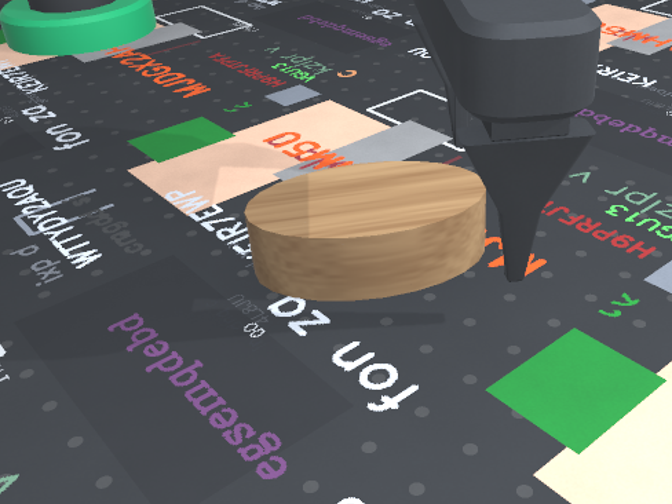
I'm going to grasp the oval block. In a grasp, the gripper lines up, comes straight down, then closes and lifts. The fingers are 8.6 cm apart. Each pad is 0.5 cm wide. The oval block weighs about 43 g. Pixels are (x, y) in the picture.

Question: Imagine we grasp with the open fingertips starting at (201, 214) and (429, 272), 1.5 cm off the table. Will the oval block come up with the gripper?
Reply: No
